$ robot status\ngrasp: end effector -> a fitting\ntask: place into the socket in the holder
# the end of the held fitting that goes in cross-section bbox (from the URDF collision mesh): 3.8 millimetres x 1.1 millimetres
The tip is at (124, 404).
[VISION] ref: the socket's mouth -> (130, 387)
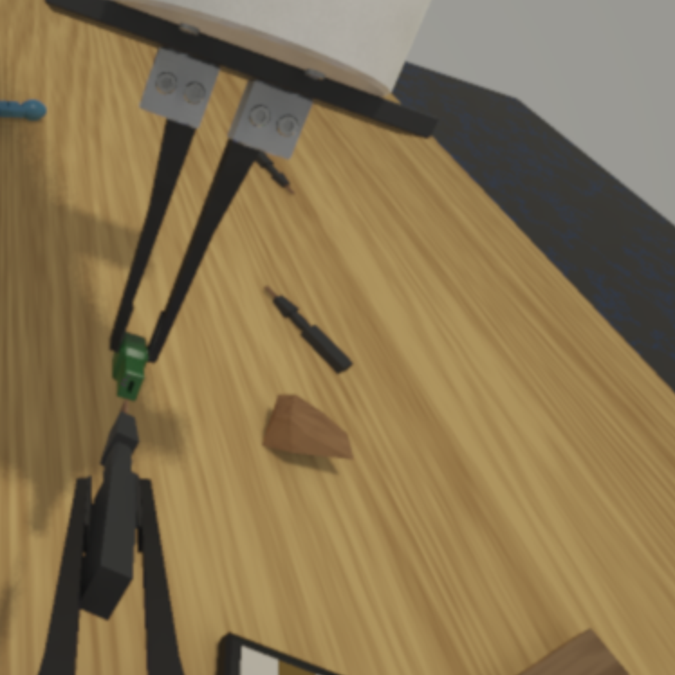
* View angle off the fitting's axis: 29 degrees
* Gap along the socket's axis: 11 mm
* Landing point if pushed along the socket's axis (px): (124, 385)

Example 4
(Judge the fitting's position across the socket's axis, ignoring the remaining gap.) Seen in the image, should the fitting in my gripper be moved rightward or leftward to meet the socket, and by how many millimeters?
Rightward, 2 mm

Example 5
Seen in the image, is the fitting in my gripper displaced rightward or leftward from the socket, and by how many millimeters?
Leftward, 2 mm

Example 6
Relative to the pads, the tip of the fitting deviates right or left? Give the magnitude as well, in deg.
3 degrees right

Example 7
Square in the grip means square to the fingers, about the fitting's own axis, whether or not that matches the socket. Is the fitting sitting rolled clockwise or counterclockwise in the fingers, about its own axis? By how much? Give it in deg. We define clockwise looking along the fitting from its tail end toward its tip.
Can't tell exactly from this view: somewhere between 41 degrees clockwise and 6 degrees clockwise. A closer look or another angle would help.

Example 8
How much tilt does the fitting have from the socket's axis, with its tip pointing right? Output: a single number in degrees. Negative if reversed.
3

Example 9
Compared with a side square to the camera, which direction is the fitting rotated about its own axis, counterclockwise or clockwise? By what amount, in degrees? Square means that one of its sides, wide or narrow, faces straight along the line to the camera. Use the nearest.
Can't tell exactly from this view: somewhere between 26 degrees clockwise and 9 degrees counterclockwise. I'd look again from closer, or from another side.

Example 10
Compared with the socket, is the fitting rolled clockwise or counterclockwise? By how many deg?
Unclear from this view: somewhere between 25 degrees clockwise and 10 degrees counterclockwise. A closer look or another angle would help.
